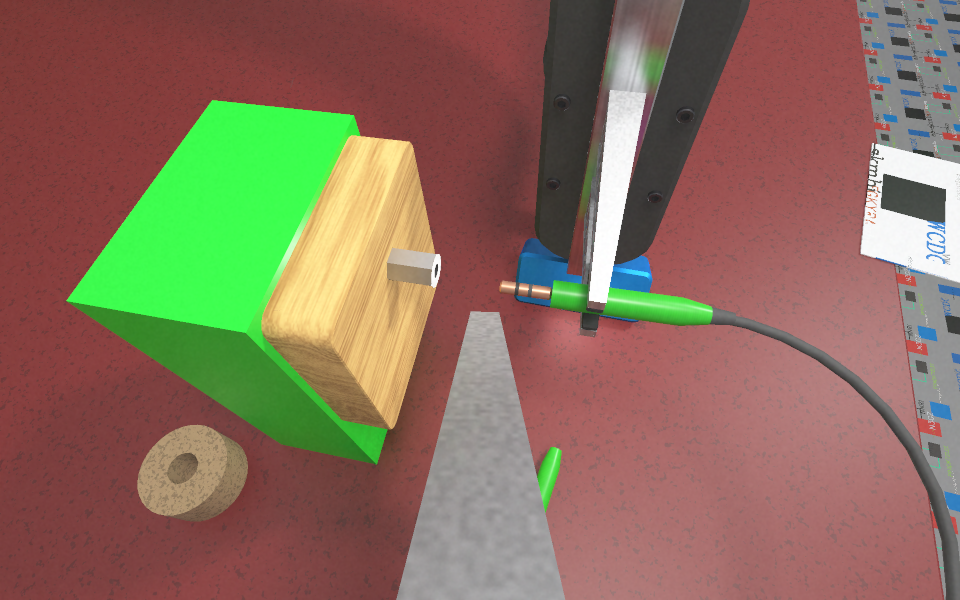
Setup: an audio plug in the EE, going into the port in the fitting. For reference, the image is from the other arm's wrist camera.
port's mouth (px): [436, 270]
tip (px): [500, 286]
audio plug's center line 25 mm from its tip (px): [593, 299]
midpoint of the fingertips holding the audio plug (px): [591, 320]
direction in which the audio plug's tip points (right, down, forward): [-0.98, -0.14, 0.13]
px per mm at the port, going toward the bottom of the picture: 3.7
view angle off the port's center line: 76°
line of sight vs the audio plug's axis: 85°
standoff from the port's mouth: 17.8 mm
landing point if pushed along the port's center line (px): [436, 277]
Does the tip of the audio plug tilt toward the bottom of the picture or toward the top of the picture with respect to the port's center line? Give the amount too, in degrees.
1° down
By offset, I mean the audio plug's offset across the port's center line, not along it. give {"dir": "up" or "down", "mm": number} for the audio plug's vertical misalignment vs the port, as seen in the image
{"dir": "down", "mm": 1.7}
